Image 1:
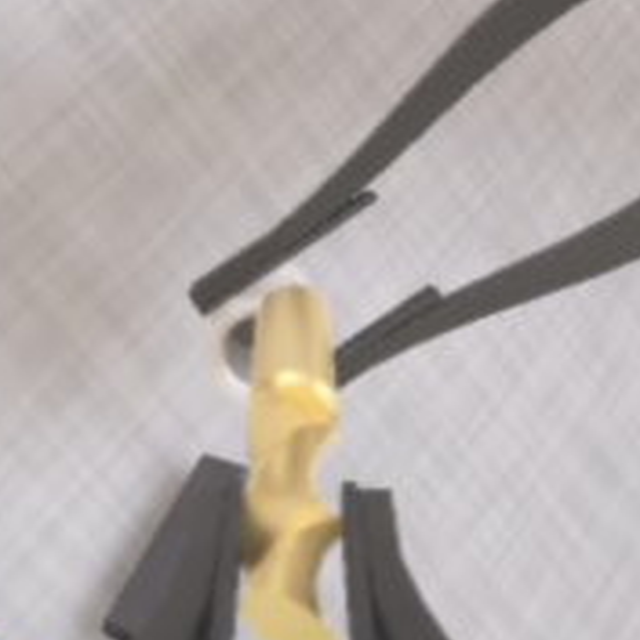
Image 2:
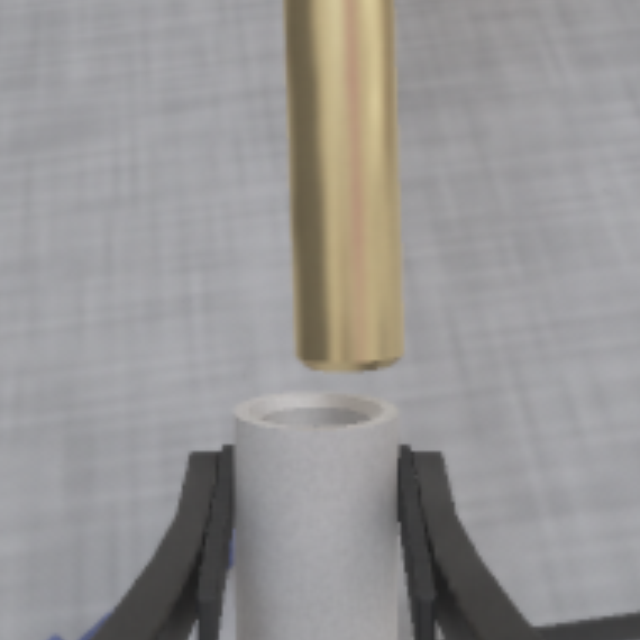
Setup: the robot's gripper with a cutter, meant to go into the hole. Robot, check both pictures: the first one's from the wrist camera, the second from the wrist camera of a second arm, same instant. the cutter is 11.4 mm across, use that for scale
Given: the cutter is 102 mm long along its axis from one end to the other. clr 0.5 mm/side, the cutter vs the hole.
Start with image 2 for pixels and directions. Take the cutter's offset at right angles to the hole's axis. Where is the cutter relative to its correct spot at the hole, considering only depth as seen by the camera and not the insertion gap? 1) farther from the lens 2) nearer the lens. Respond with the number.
2
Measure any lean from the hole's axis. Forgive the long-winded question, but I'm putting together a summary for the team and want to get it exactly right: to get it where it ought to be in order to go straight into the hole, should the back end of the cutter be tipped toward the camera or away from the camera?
Toward
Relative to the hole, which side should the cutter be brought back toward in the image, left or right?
Left
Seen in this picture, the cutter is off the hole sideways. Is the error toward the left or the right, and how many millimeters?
Toward the right, 3.6 mm
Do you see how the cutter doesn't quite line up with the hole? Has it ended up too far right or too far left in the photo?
It's ended up too far right.
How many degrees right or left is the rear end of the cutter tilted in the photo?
2° left.
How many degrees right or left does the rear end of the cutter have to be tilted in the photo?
2° right.
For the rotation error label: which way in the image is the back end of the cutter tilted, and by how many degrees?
Left, 2°
